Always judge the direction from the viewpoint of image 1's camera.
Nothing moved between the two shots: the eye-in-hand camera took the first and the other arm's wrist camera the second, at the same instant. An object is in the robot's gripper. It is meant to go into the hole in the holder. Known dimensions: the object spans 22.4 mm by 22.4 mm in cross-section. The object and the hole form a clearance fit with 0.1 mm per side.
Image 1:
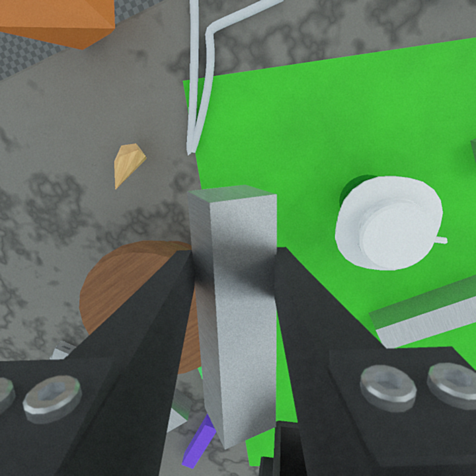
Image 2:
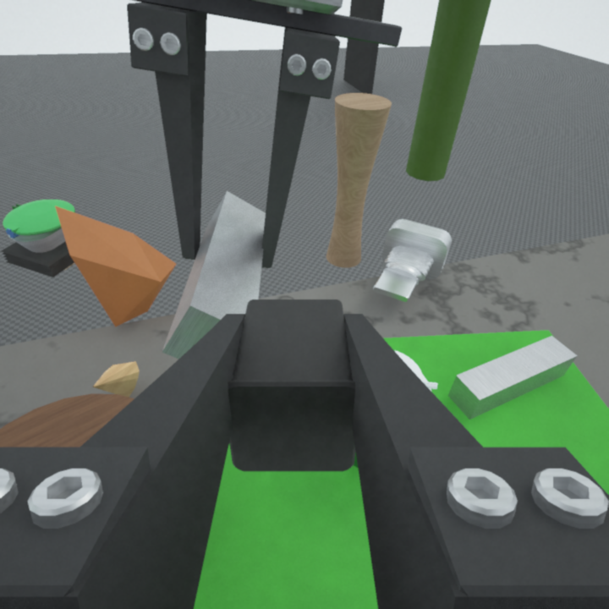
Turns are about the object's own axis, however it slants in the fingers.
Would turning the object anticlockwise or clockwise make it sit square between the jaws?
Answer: Clockwise
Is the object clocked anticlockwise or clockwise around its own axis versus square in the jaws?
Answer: Anticlockwise
